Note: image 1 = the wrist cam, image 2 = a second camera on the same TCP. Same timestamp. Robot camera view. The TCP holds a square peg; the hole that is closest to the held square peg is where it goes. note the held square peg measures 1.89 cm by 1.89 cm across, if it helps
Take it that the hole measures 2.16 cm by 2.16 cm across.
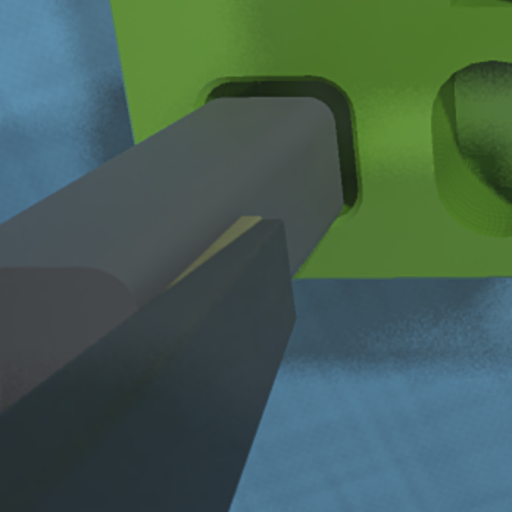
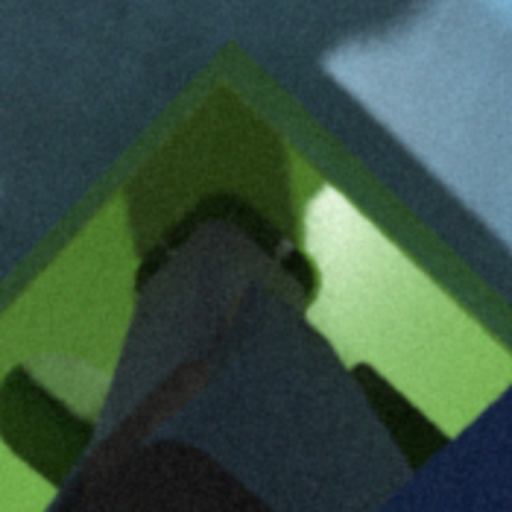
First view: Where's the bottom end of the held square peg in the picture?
(272, 162)

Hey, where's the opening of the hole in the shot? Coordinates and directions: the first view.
(279, 154)

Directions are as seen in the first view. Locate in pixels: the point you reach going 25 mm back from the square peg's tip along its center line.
(193, 232)

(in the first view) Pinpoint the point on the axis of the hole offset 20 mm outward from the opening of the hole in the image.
(223, 203)

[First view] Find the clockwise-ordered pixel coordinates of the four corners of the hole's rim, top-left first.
(195, 83), (345, 81), (359, 221), (217, 222)

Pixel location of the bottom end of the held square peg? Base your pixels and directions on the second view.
(221, 301)

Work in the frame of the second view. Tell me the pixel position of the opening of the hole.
(224, 282)

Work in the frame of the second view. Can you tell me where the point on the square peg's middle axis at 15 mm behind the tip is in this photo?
(217, 337)

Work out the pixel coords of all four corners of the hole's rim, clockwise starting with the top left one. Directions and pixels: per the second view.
(220, 180), (329, 280), (227, 380), (119, 285)

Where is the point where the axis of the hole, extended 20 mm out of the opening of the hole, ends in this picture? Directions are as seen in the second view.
(219, 328)

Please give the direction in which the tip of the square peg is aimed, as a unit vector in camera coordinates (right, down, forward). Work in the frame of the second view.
[-0.04, -0.27, 0.96]

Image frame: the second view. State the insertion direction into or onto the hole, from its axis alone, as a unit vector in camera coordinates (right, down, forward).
[-0.04, -0.26, 0.96]

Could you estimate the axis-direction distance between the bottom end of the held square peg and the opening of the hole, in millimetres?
5

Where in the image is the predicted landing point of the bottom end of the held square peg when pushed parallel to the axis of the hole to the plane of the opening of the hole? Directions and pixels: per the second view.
(222, 289)

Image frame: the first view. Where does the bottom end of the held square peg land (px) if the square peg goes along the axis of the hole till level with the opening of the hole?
(285, 150)

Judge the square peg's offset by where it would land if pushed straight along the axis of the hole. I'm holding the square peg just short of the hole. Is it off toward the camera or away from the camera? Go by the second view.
It's off away from the camera.
